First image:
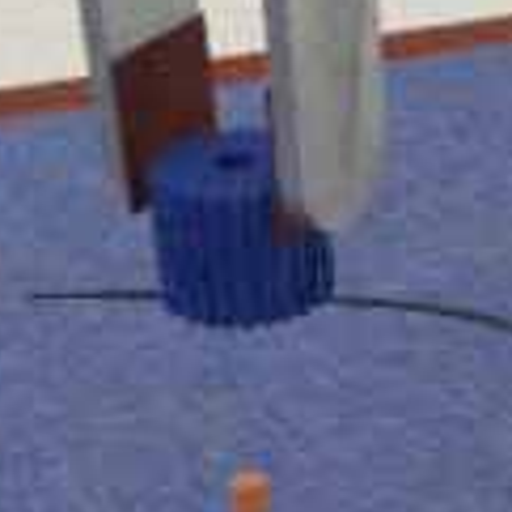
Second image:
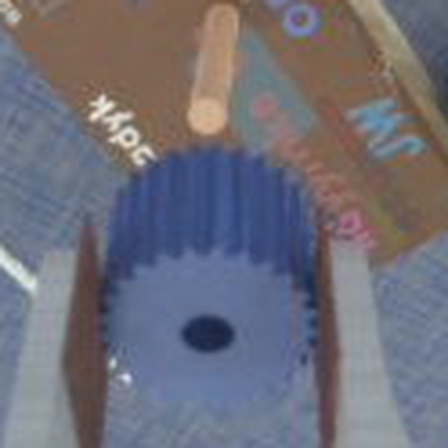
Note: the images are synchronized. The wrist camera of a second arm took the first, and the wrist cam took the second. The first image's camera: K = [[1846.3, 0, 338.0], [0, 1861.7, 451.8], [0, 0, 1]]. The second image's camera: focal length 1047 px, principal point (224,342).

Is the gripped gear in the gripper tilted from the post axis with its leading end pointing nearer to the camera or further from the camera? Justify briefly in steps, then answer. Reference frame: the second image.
If it were straight, the gripped gear would be seen about 31° from end-on
It's seen about 38° from end-on
Its tail end leans 38 - 31 = 7° further from the camera, so its leading end points nearer to the camera
Answer: Nearer
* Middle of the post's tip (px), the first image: (247,480)
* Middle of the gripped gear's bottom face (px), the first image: (248,289)
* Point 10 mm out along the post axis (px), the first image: (243,422)
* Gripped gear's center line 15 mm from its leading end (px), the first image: (239,196)
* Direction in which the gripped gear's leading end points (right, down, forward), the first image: [0.07, 0.85, 0.53]
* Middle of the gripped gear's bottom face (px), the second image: (210,225)
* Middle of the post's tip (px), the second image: (207,116)
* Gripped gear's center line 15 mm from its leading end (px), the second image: (208,303)
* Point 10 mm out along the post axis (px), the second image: (202,146)
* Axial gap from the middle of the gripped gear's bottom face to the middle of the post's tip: 32.2 mm
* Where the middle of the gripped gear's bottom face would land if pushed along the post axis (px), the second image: (224,116)
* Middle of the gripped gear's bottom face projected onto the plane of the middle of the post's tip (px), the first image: (261,484)
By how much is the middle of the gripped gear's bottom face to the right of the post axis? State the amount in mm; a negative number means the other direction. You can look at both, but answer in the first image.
2.2
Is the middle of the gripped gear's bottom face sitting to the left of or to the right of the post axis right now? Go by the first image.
Right
